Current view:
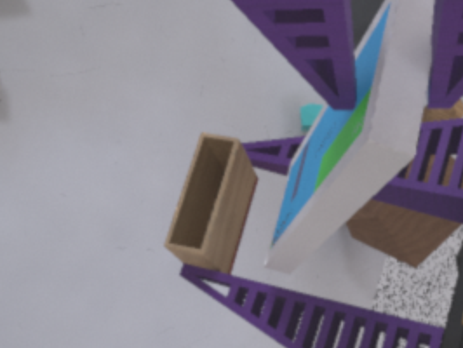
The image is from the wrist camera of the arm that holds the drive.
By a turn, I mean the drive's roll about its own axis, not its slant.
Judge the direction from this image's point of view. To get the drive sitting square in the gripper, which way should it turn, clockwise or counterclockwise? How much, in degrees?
11° counterclockwise
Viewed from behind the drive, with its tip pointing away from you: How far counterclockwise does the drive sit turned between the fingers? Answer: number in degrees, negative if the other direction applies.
-11
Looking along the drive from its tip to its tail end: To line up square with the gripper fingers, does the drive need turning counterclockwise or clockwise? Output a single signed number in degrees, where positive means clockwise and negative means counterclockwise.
11
